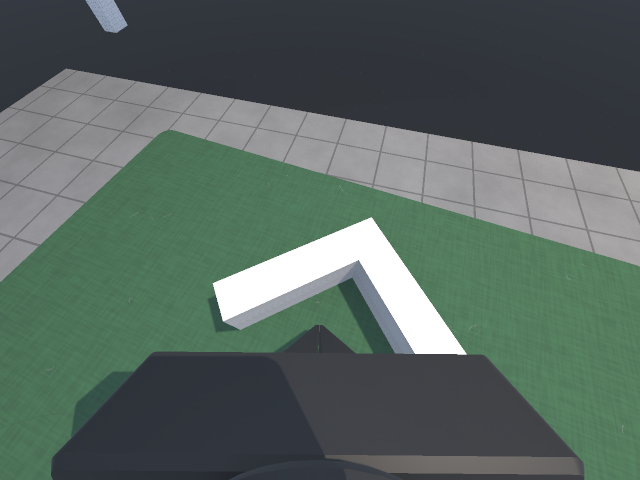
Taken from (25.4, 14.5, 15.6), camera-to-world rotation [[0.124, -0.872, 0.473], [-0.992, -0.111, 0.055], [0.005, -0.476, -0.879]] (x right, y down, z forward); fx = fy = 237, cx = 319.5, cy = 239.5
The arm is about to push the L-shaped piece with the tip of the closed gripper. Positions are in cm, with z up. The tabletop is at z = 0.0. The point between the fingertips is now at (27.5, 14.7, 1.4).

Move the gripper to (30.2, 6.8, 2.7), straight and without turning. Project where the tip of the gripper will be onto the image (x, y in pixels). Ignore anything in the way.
(467, 291)

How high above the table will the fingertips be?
2.7 cm

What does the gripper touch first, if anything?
The L-shaped piece
